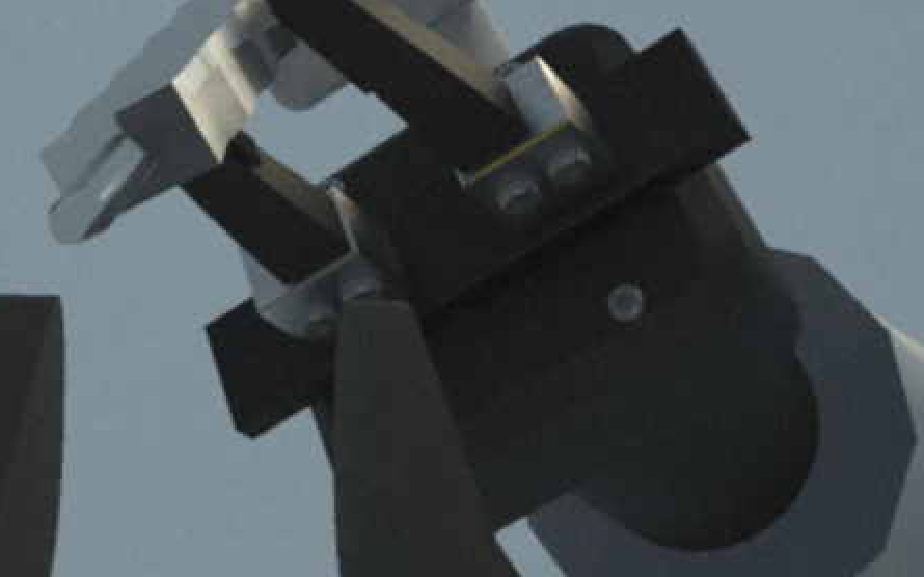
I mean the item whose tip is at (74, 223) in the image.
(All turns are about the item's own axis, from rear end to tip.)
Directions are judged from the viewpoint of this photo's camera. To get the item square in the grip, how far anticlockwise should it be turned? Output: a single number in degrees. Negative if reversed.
6
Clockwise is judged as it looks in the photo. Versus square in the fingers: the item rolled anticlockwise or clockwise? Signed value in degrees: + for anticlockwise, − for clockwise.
-6
